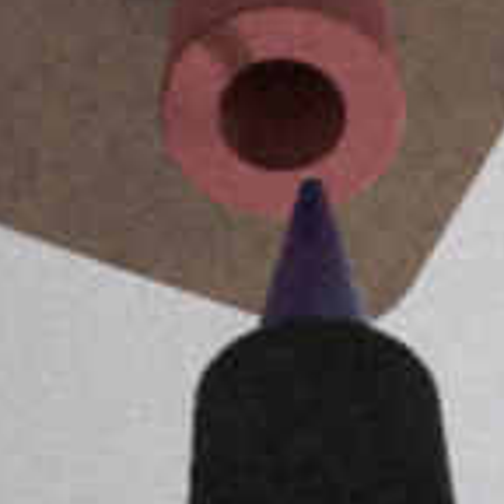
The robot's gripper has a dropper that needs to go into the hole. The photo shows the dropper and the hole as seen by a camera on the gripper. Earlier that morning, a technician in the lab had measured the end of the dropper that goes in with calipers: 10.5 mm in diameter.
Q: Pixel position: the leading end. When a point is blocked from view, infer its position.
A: (311, 188)
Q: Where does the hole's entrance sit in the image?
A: (281, 116)
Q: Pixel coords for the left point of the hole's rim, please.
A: (215, 117)
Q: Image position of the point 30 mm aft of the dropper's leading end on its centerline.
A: (318, 449)
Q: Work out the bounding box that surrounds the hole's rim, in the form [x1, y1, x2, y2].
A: [215, 58, 346, 172]
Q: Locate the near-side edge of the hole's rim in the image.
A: (279, 58)
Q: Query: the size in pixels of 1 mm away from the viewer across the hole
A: 10.5
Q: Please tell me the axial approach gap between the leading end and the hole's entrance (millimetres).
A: 4.4 mm
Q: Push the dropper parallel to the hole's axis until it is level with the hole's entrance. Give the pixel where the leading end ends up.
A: (310, 160)
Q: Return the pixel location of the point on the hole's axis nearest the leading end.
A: (281, 144)
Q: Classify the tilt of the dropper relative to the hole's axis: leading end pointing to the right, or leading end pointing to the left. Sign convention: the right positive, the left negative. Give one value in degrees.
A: 1
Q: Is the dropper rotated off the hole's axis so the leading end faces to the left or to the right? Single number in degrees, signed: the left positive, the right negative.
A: -1
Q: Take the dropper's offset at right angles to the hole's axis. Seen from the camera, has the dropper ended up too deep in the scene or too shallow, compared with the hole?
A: Too deep
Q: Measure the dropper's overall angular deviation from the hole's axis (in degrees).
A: 1°
